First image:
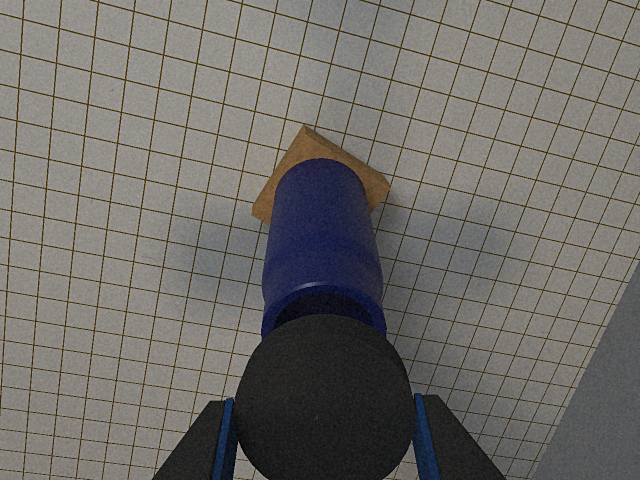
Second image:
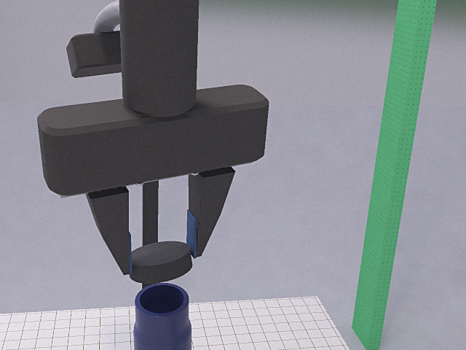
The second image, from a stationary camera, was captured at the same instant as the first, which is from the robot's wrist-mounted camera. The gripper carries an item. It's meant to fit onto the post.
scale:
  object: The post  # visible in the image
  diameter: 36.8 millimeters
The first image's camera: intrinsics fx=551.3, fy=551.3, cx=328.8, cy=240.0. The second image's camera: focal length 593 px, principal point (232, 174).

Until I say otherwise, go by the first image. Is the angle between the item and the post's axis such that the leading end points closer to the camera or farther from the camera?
farther

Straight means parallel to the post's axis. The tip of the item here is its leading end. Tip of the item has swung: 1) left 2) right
2

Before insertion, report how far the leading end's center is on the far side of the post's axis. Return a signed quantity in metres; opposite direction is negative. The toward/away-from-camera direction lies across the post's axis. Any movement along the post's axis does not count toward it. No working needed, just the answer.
-0.0005
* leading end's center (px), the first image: (325, 392)
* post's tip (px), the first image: (324, 336)
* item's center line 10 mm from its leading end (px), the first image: (324, 413)
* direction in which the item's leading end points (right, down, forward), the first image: [0.03, -0.21, 0.98]
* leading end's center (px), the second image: (161, 269)
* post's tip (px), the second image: (162, 298)
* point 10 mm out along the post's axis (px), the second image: (161, 286)
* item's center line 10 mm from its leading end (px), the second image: (158, 255)
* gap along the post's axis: 0.0236 m
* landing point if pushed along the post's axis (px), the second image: (161, 298)
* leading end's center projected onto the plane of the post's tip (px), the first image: (324, 334)

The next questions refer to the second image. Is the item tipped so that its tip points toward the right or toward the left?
Its tip points toward the right.

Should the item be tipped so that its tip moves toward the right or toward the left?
Its tip should move toward the left.
